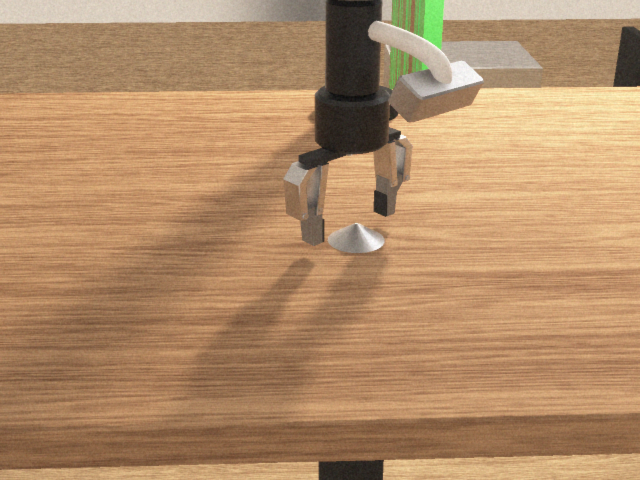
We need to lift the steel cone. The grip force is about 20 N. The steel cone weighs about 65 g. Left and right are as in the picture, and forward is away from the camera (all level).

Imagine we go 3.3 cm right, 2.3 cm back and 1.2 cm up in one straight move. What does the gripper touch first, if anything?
Nothing
